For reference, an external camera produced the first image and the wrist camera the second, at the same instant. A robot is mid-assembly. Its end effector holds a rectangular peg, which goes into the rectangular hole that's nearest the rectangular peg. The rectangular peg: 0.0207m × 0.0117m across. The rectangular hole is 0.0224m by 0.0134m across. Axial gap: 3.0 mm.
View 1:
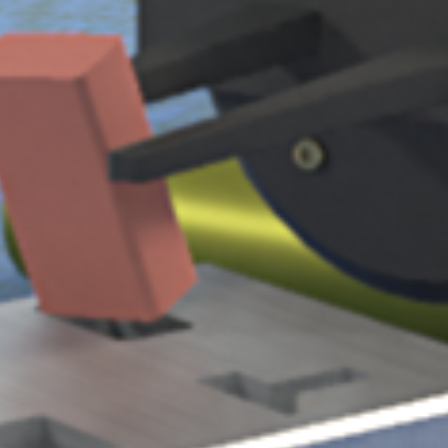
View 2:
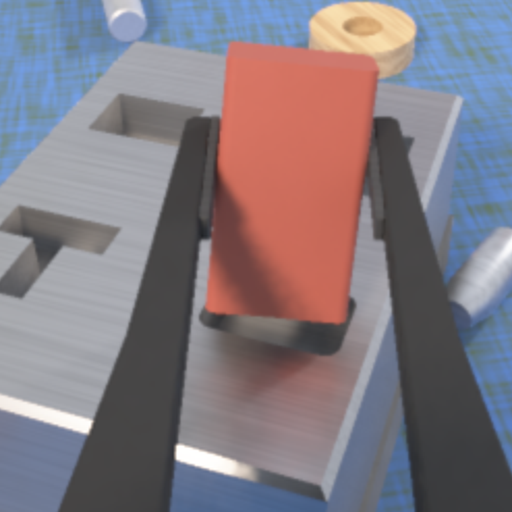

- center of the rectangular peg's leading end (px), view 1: [118, 295]
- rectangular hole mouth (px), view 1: [113, 317]
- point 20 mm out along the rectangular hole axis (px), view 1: [113, 174]
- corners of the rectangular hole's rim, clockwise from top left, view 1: [27, 307], [104, 292], [200, 326], [122, 342]
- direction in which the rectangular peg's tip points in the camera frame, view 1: [0.29, 0.78, 0.55]
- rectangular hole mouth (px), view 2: [278, 310]
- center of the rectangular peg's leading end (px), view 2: [276, 300]
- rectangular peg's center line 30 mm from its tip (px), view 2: [297, 107]
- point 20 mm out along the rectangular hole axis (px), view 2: [276, 209]
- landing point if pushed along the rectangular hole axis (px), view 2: [276, 314]
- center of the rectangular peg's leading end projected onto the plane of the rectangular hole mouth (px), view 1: [118, 316]
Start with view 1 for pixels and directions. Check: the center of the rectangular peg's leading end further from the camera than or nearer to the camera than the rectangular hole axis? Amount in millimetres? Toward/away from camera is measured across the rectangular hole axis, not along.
further, 0.5 mm
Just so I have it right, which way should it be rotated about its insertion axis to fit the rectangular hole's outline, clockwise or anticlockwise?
Clockwise
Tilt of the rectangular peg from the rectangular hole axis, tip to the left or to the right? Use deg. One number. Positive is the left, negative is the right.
-16
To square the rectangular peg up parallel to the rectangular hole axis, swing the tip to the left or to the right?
left
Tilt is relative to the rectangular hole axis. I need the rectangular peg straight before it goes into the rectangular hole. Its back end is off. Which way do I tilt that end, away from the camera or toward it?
Away from the camera.
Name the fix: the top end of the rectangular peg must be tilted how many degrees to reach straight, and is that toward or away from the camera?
12 degrees away from the camera
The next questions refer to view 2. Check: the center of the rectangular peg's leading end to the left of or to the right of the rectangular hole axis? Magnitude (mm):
left, 0.3 mm
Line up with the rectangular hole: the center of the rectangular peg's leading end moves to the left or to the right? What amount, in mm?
right, 0.3 mm
